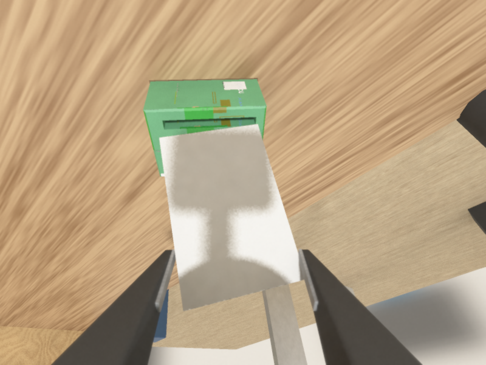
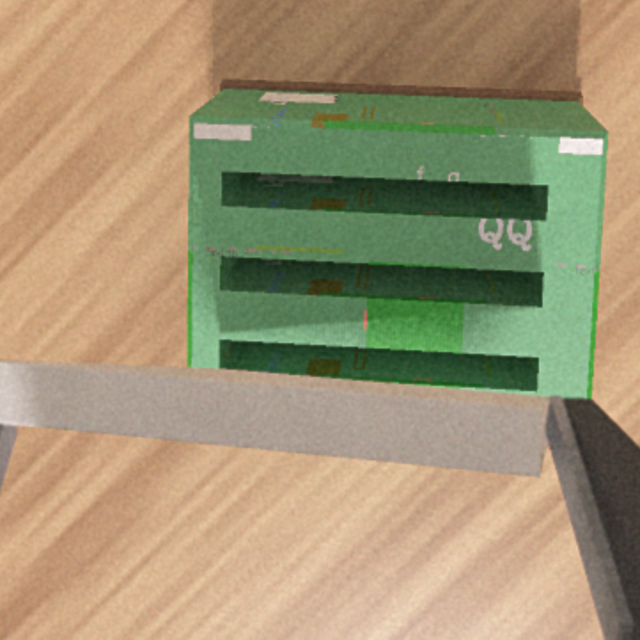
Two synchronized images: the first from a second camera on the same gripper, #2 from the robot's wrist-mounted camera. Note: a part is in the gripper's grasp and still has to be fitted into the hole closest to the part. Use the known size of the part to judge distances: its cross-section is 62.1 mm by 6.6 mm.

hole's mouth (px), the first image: (210, 123)
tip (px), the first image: (210, 133)
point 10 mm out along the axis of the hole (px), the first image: (211, 131)
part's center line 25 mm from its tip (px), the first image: (217, 167)
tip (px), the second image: (377, 400)
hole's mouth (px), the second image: (376, 365)
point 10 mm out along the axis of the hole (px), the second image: (374, 384)
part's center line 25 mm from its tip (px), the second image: (354, 402)
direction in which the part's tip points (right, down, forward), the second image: [0.21, 0.23, 0.95]
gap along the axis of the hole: 14.1 mm
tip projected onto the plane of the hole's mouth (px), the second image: (380, 372)
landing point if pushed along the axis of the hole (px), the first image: (209, 121)
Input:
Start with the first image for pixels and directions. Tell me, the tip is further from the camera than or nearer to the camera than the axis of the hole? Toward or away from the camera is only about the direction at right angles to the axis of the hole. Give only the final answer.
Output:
nearer
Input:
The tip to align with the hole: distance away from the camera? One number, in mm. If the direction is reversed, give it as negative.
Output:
1.4
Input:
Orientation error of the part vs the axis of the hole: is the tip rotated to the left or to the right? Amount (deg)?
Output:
7° left
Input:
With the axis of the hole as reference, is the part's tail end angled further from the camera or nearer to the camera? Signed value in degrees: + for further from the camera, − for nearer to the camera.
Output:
21
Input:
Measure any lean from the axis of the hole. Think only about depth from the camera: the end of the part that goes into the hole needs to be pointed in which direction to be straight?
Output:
Away from the camera
